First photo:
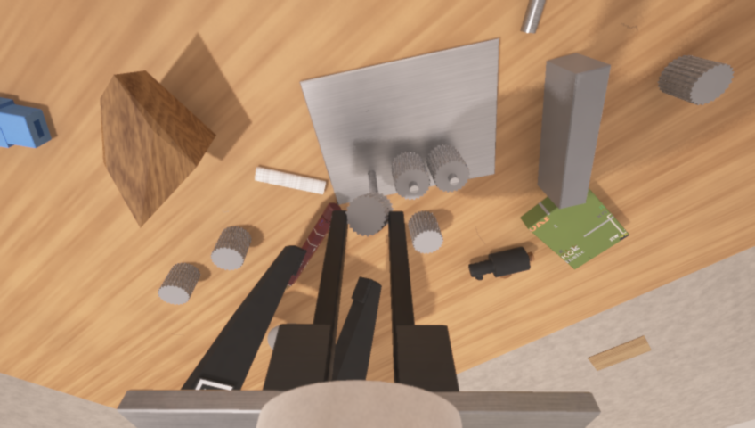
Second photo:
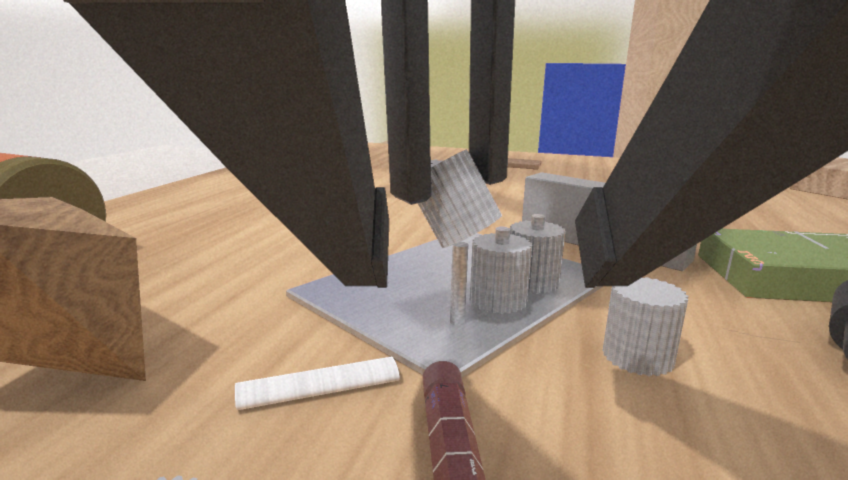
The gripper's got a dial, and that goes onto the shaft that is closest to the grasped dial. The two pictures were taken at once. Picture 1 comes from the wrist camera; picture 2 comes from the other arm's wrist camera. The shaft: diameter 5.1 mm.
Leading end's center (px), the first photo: (375, 210)
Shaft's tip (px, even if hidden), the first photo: (374, 197)
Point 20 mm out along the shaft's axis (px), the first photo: (377, 218)
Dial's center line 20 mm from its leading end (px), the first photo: (366, 215)
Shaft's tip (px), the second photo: (460, 244)
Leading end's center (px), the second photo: (471, 231)
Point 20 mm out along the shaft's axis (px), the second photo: (462, 182)
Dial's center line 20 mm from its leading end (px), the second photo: (440, 173)
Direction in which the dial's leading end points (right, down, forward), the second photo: [0.48, 0.87, 0.08]
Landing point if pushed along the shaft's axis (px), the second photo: (470, 248)
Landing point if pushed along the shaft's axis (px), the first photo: (374, 204)
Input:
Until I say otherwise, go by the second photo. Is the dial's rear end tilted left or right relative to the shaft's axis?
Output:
Left
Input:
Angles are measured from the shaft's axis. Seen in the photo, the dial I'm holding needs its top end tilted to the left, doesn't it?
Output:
No
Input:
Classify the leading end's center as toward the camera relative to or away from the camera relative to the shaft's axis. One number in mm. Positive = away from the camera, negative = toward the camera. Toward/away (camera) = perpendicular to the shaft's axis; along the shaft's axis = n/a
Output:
-3.9
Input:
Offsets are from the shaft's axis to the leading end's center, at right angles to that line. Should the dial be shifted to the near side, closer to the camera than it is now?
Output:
No
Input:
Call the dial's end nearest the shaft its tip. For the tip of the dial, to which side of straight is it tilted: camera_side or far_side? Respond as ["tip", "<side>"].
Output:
["tip", "camera_side"]
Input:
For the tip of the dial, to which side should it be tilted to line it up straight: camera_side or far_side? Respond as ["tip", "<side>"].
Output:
["tip", "far_side"]
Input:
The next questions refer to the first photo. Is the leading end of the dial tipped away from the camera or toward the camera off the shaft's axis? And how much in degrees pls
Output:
Away, 30°
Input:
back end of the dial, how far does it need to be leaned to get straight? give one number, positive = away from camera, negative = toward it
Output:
+30°
